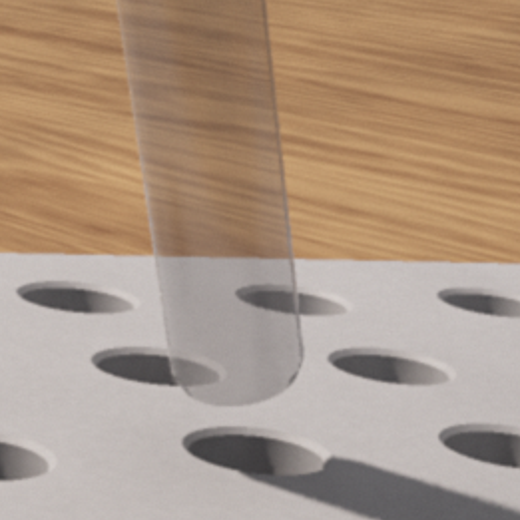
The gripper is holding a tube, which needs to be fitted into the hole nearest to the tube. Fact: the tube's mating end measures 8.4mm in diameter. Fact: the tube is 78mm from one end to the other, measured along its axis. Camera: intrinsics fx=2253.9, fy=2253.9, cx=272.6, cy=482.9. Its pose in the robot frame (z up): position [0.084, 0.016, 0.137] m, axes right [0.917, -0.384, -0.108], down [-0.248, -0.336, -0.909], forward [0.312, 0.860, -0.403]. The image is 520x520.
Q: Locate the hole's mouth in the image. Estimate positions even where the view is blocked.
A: (257, 450)

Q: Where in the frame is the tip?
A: (239, 373)

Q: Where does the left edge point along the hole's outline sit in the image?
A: (188, 441)

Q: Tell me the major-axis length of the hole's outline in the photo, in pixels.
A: 138

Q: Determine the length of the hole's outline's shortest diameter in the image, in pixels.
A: 42

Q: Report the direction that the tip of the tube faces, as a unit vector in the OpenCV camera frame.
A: [0.10, 0.81, 0.58]

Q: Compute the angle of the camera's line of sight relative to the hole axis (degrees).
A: 72.4

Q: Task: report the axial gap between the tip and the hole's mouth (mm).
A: 5.6

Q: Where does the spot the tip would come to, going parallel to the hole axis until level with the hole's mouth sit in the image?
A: (229, 458)

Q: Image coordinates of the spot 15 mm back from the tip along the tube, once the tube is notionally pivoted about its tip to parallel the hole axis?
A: (266, 135)

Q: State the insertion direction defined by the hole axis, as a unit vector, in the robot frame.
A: [-0.24, 0.00, -0.97]

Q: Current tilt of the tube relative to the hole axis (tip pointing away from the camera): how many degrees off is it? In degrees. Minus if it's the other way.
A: 17.7

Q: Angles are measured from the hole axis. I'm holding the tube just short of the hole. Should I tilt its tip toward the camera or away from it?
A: Toward the camera.

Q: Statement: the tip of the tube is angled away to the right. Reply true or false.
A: true

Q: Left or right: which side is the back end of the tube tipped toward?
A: Left

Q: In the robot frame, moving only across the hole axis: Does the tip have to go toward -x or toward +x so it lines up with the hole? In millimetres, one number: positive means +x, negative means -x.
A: 2.5

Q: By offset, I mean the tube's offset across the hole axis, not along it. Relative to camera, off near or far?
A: Near
